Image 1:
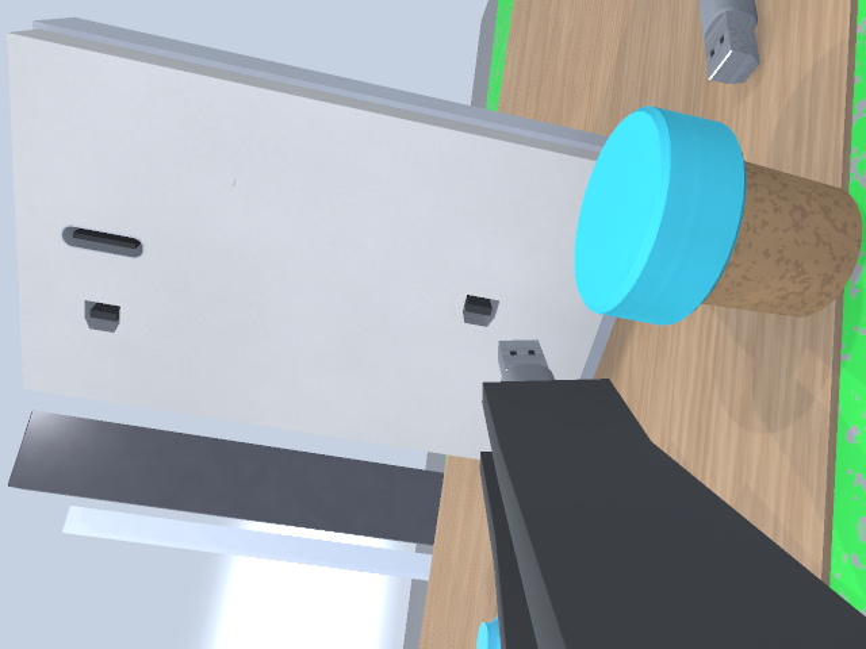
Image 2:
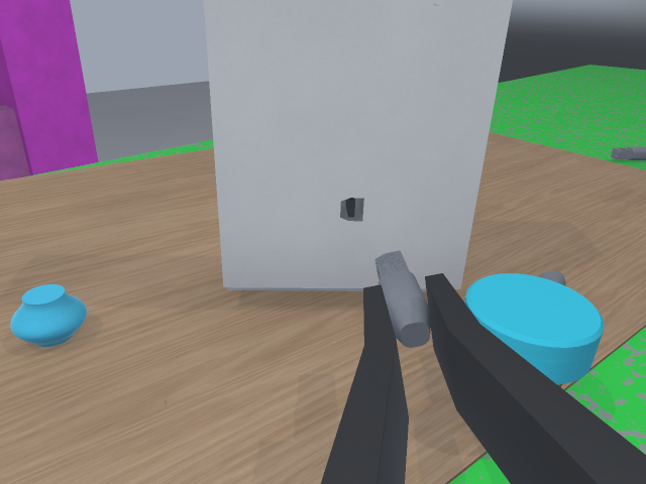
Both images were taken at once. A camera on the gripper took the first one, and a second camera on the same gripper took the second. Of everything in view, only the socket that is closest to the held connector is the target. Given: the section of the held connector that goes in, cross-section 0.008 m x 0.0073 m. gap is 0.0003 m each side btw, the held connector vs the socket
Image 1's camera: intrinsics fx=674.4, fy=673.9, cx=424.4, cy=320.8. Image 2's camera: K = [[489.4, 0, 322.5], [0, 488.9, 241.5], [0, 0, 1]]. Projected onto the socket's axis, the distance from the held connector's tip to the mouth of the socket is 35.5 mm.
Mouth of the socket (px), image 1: [479, 311]
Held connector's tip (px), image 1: [517, 355]
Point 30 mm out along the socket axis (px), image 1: [494, 371]
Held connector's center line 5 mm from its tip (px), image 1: [520, 367]
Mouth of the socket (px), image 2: [352, 209]
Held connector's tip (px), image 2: [389, 265]
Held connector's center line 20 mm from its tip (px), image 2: [403, 303]
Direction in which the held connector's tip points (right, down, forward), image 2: [-0.05, -0.42, 0.90]
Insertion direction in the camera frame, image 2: [-0.04, -0.44, 0.90]
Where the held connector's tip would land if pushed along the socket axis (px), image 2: [372, 215]
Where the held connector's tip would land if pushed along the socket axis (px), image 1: [494, 286]

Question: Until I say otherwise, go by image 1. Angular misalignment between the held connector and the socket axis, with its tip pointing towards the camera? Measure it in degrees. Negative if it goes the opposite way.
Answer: -1

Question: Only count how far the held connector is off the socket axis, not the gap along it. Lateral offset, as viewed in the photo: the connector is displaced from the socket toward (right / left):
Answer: Right

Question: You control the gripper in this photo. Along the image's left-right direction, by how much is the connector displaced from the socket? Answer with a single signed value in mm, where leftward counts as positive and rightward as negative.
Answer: -5.4 mm

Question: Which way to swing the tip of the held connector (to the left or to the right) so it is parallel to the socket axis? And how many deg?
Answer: 0°

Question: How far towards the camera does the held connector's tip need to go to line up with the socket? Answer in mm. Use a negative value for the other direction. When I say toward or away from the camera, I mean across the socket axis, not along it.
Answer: -5.4

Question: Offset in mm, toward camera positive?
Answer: 5.4 mm

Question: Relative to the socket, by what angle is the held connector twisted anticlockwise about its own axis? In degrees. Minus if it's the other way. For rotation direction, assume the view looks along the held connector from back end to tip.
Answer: 13

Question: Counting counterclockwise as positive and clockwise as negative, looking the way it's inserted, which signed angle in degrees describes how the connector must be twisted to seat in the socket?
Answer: -13°
